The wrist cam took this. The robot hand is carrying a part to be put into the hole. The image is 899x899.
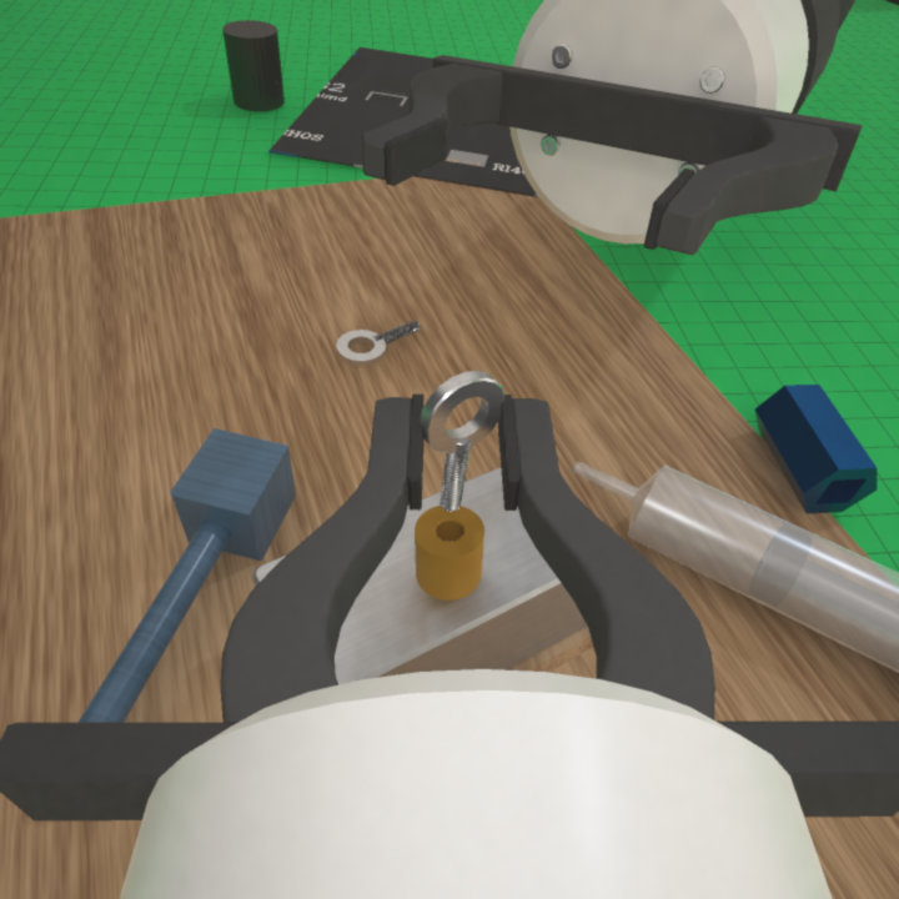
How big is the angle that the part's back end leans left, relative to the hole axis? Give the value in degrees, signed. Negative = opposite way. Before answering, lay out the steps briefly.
Tip at x=450, y=504
20 mm back along its center line: x=462, y=419
If it were straight, that would be at x=451, y=419
The difference has a component of 10.9 px right
At about 6.14 px/mm, that's 10.9 / 6.14 = 1.8 mm
Its back end leans asin(1.8 / 20) = 5° that way, so its tip points left
So: -5
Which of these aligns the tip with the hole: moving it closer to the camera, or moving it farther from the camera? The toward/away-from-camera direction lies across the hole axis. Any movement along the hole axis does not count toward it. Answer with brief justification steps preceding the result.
Tip at x=450, y=504, hole at x=449, y=529
Gap along the axis ≈ 2.9 mm
Pushed straight in, it lands at x=449, y=514
Its miss has a component of 15.0 px farther from the camera
Scale that way ≈ 4.08 px/mm
Offset = 15.0 / 4.08 = 3.7 mm
So: Closer
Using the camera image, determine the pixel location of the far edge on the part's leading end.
x=450, y=496
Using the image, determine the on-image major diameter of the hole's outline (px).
28 px
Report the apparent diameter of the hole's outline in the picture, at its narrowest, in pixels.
21 px
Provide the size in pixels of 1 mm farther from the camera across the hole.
4.2
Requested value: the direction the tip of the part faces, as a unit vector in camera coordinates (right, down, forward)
[-0.11, 0.74, 0.66]
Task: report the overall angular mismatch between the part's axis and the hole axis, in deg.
5°
